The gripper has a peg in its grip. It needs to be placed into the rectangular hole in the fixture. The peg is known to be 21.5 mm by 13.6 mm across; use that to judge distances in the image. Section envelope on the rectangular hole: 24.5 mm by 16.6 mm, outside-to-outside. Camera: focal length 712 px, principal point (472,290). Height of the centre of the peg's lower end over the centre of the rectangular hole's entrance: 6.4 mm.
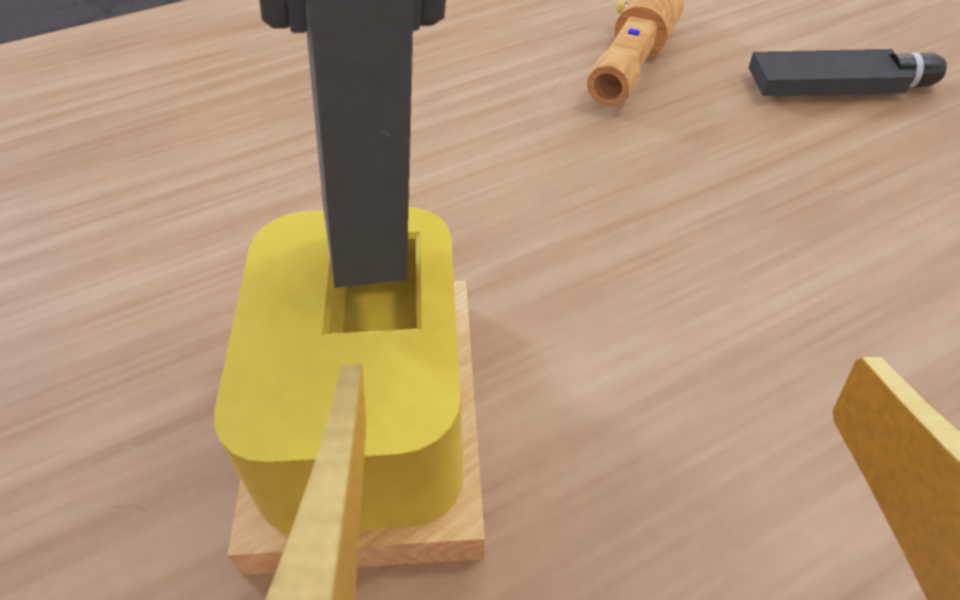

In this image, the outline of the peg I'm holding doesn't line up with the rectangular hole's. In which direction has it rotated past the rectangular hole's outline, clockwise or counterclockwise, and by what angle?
Counterclockwise, 9.8°.
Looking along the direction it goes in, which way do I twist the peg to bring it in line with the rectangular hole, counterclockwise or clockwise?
Twist it 9.8° clockwise.
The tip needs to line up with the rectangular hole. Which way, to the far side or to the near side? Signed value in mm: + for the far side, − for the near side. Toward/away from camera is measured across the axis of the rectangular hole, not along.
-4
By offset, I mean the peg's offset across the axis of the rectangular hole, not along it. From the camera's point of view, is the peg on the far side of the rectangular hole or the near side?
The far side
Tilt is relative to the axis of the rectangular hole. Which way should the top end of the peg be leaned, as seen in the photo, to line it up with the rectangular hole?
Left
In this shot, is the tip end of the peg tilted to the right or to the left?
It's tilted to the left.
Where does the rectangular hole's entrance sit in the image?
(374,279)
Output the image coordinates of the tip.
(363,243)
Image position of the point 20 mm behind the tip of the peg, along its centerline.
(360,161)
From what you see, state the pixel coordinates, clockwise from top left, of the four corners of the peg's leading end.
(323,210), (389,204), (407,279), (334,288)
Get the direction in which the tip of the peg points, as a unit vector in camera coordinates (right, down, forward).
[-0.08, 0.67, 0.74]
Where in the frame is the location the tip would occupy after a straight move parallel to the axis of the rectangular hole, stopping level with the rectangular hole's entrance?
(367,266)
